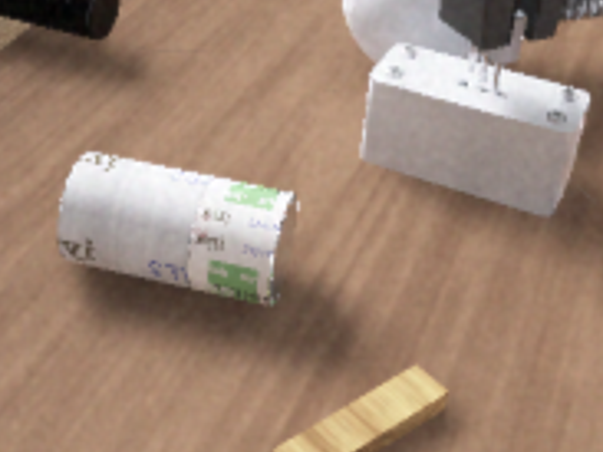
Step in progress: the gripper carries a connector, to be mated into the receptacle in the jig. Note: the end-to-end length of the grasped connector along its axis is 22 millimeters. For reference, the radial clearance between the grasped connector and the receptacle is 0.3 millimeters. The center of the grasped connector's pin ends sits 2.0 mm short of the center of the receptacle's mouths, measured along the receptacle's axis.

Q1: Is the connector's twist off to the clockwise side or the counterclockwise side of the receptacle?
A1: clockwise
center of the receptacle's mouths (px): (482, 88)
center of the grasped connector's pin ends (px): (482, 80)
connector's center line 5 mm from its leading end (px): (485, 64)
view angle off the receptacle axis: 61.4 deg
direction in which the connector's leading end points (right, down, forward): [-0.04, 0.82, 0.57]
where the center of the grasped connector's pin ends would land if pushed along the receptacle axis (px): (480, 87)
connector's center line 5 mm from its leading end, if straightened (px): (485, 64)
